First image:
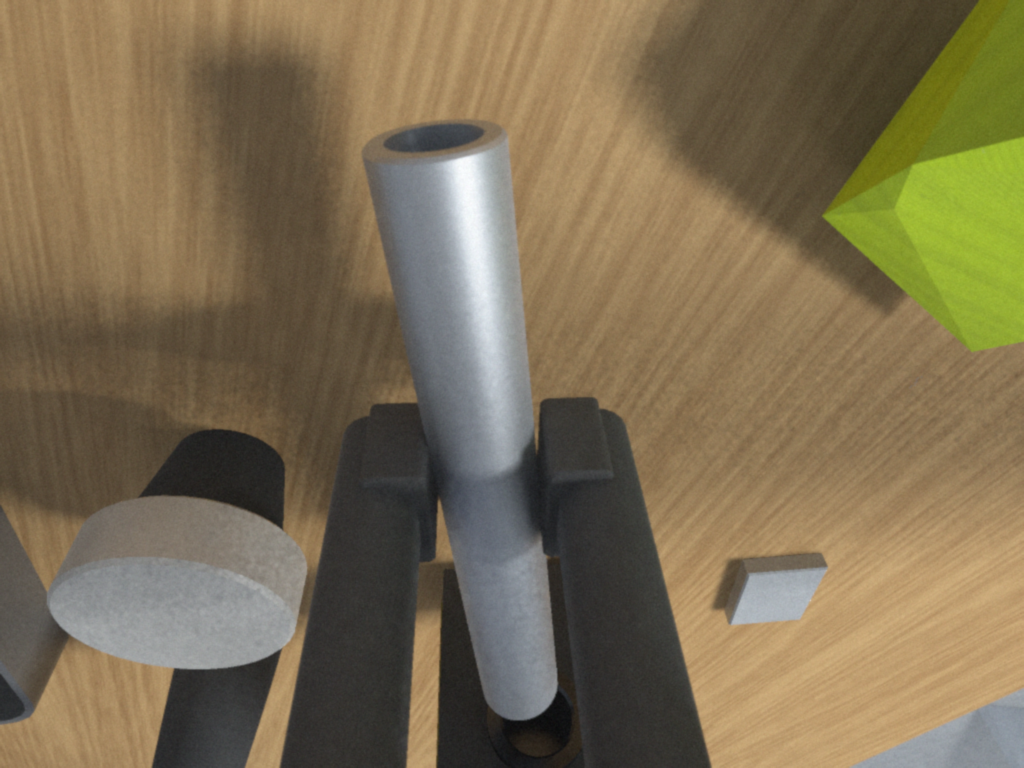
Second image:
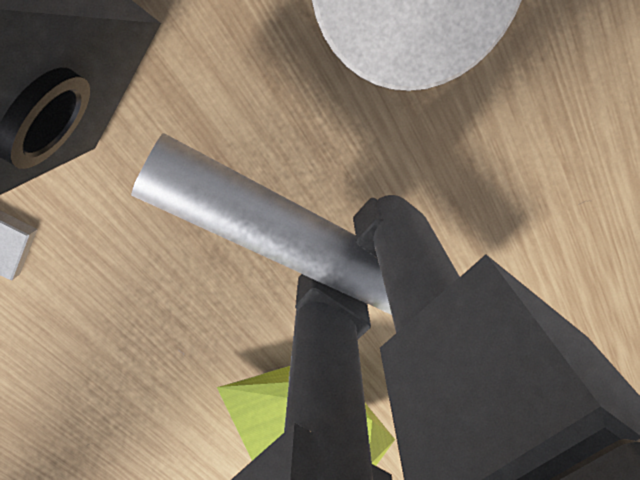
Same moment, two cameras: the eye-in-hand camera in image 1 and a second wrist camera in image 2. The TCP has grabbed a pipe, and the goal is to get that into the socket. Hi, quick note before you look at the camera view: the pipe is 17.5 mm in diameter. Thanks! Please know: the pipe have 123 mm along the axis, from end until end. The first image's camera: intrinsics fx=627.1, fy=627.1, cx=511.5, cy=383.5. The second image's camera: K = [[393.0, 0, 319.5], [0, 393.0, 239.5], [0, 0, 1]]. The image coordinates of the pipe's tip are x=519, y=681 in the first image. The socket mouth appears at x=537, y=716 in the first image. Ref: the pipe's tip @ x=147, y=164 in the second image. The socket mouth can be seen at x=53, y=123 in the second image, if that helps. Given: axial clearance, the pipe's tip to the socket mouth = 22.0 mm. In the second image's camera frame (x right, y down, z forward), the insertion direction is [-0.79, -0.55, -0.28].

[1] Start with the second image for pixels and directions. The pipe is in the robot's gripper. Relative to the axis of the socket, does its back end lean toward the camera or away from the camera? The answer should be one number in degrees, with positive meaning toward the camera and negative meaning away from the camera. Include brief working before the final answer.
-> If it were straight, the pipe would be seen about 81° from end-on
It's seen about 86° from end-on
Its back end leans 86 - 81 = 5° away from the camera, so its tip points toward the camera
So: -5

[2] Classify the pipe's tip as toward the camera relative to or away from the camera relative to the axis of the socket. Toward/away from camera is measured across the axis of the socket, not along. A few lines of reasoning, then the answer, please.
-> The second image: tip at x=147, y=164, socket at x=53, y=123
The first image: tip at x=519, y=681, socket at x=537, y=716
Let g be the gap along the axis, d the offset away from the second image's camera, and s the offset downward in the second image
s ≈ -4.4 mm
In the second image it looks 20.0 mm out along the axis: 0.94 g + 0.33 d + 0.01 s = 20.0
In the first image it looks 6.5 mm out along the axis: 0.32 g + 0.9 d - 0.29 s = 6.5
Solving: g = 22.0 mm, d = -2.0 mm
So: Toward

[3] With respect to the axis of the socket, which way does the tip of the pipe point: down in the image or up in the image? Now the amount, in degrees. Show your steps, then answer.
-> Tip at x=147, y=164
50 mm back along its center line: x=315, y=247
If it were straight, that would be at x=307, y=270
The difference has a component of 24.7 px up in the image
At about 3.45 px/mm, that's 24.7 / 3.45 = 7.2 mm
Its back end leans asin(7.2 / 50) = 8° that way, so its tip points down in the image
So: Down, 8°

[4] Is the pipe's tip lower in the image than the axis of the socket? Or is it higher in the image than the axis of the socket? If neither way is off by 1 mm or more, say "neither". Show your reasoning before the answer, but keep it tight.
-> Tip at x=147, y=164, socket at x=53, y=123
Gap along the axis ≈ 22.0 mm
Pushed straight in, it lands at x=62, y=106
Its miss has a component of 19.0 px up in the image
Scale that way ≈ 4.29 px/mm
Offset = 19.0 / 4.29 = 4.4 mm
So: Higher

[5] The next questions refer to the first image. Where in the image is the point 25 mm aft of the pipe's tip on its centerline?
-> x=509, y=619

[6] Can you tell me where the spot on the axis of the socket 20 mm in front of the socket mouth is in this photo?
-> x=540, y=685

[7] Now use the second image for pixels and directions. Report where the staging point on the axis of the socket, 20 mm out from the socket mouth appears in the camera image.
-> x=131, y=174

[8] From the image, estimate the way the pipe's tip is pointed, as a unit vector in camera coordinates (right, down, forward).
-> [-0.83, -0.42, -0.36]

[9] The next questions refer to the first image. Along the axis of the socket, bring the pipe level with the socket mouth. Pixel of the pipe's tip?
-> x=518, y=716

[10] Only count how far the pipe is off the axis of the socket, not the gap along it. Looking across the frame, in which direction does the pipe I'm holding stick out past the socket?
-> To the left.

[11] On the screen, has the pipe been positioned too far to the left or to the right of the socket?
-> It has been positioned too far to the left.
